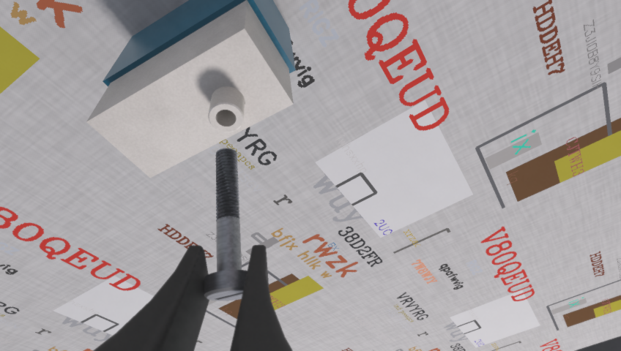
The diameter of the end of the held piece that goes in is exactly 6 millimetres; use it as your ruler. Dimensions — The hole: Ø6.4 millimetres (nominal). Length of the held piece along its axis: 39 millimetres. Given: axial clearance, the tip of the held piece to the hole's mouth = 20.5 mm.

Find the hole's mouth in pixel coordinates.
(225, 118)

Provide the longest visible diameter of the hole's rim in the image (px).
21

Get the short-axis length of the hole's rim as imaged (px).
17

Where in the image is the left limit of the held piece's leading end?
(215, 153)

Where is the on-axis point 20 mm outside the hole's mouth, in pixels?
(221, 156)

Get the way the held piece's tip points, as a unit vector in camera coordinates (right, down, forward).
[-0.12, -0.87, 0.47]

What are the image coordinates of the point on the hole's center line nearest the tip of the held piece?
(221, 158)

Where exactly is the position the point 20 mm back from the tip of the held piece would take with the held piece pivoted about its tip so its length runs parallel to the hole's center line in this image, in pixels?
(221, 204)

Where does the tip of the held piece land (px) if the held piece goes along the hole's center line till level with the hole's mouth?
(230, 113)

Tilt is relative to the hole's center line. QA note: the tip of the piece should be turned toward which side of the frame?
Right

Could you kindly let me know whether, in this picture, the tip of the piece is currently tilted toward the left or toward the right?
The tip is tilted toward the left.

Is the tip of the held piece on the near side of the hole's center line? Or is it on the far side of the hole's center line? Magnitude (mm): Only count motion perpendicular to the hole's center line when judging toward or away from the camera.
1.9 mm to the near side

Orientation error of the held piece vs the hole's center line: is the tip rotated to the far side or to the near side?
near side
